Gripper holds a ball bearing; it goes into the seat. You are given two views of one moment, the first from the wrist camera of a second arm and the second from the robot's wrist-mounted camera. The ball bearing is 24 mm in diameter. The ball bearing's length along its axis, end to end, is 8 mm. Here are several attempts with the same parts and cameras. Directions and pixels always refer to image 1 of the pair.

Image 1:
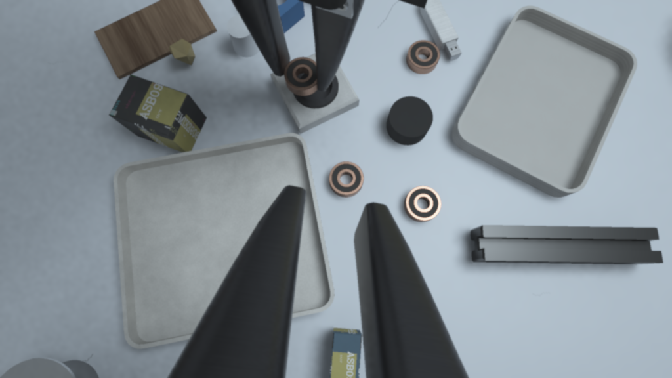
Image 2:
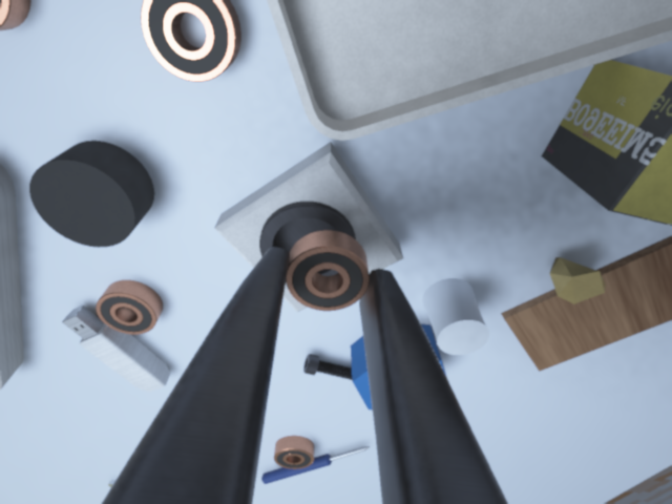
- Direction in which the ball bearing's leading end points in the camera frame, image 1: [0.00, 0.23, 0.97]
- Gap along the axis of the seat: 15 mm

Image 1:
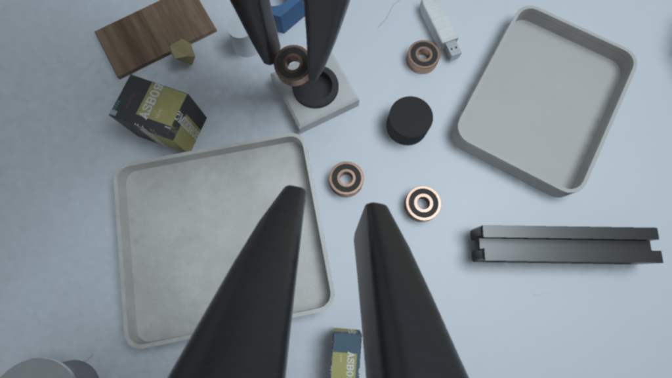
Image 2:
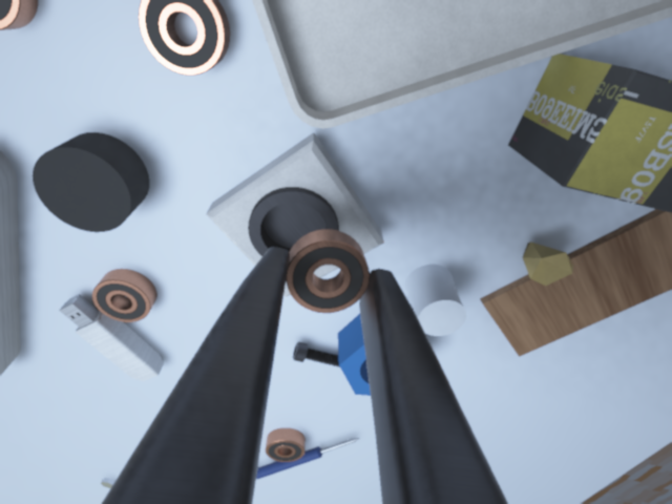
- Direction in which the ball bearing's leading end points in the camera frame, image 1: [0.07, 0.11, 0.99]
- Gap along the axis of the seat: 25 mm

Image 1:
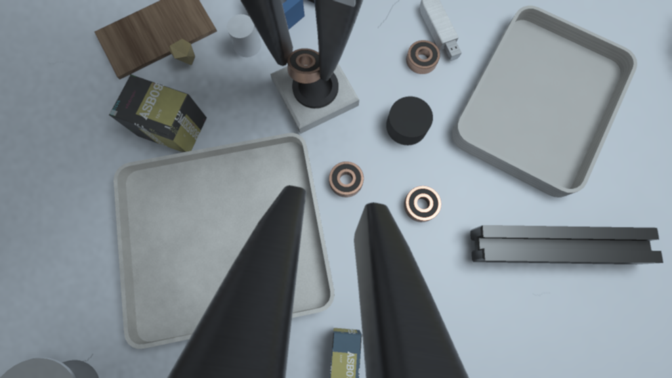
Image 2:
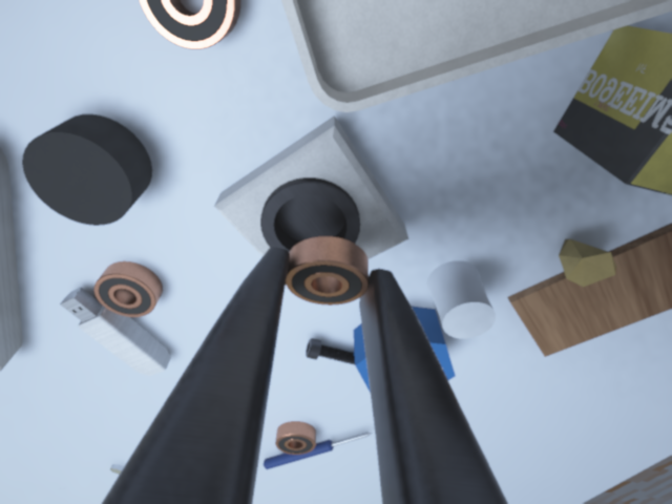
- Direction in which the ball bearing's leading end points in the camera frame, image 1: [-0.08, 0.49, 0.87]
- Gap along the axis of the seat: 16 mm

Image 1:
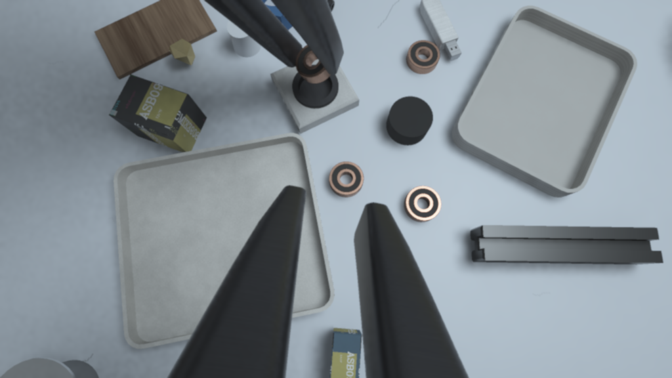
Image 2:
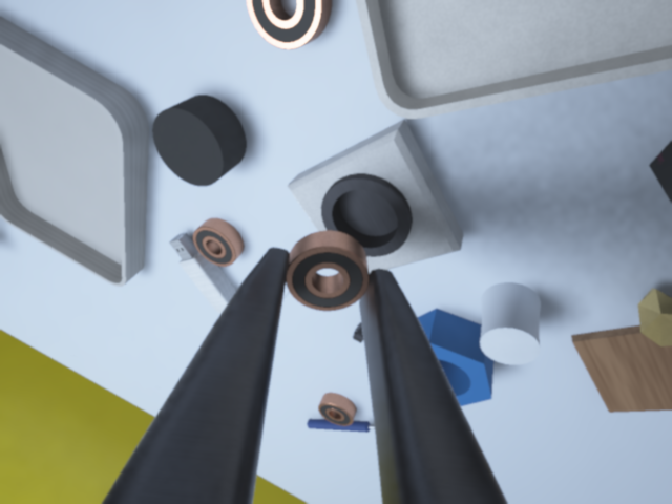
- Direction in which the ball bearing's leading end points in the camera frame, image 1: [0.36, 0.19, 0.91]
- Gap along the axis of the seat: 28 mm
